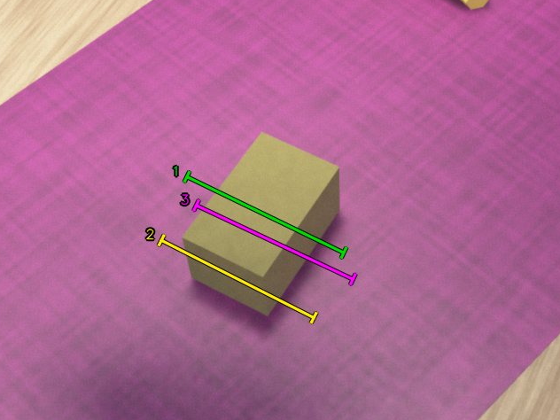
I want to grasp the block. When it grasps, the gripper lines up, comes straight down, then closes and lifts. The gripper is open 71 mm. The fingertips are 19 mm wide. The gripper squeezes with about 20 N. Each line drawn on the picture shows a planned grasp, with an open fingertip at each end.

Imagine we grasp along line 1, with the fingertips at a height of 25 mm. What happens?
It's held firmly, and lifts cleanly.
